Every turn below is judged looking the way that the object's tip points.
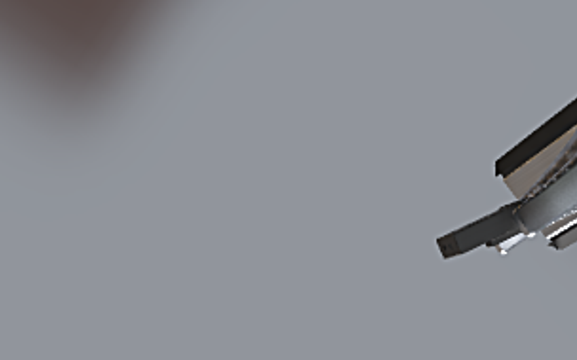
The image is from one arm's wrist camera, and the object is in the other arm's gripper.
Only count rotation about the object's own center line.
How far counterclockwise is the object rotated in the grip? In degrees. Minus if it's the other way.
+9
